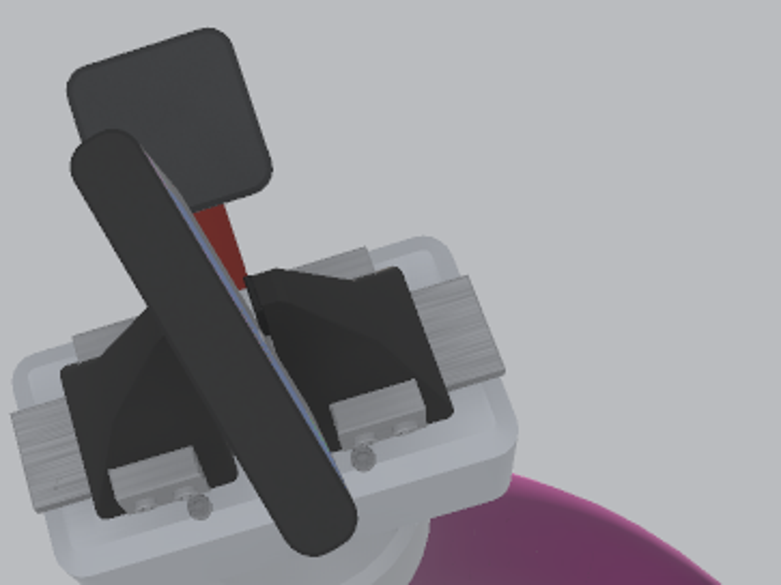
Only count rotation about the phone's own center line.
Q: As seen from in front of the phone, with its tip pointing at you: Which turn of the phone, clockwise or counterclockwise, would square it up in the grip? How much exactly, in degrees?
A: 13 degrees clockwise

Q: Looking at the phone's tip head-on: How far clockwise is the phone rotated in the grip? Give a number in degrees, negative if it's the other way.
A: -13

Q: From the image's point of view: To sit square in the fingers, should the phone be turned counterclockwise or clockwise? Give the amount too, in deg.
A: 13 degrees clockwise
